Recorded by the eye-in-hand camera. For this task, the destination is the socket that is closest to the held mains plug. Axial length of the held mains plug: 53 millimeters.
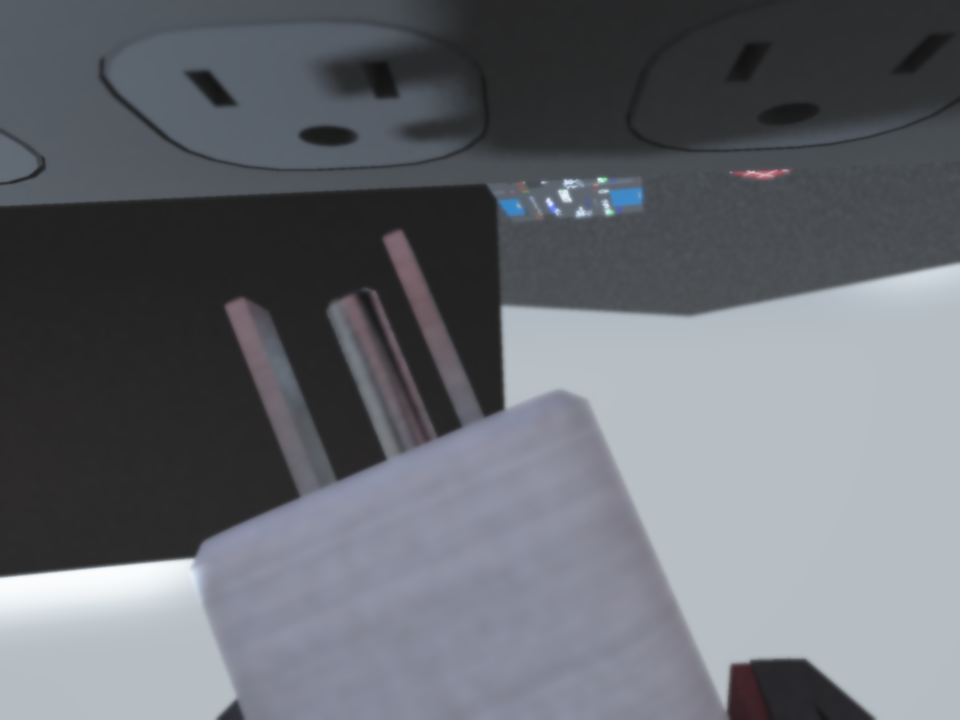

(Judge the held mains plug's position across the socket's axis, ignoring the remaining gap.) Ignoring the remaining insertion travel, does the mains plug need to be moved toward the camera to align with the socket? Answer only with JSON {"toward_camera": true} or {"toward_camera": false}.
{"toward_camera": true}

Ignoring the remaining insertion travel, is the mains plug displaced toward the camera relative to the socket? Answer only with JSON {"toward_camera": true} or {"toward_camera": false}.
{"toward_camera": false}

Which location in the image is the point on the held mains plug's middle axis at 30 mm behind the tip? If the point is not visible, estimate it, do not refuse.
[476, 624]

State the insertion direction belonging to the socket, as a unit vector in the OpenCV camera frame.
[-0.04, -0.99, 0.10]

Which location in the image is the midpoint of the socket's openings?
[312, 111]

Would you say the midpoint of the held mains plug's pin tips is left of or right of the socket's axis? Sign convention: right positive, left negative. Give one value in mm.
1.5

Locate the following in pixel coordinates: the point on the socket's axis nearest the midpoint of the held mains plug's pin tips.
[316, 276]

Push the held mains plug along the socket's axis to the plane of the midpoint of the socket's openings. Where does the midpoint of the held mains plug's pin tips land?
[331, 128]

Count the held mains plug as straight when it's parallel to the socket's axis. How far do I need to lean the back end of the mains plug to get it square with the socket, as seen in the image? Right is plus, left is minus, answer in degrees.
-20.3°

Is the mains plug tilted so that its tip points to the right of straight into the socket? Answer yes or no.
no

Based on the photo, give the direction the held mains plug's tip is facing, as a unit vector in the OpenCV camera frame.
[-0.39, -0.91, 0.11]

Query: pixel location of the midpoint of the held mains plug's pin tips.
[335, 284]

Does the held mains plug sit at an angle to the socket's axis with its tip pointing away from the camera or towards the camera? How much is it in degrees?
Away, 5.6°
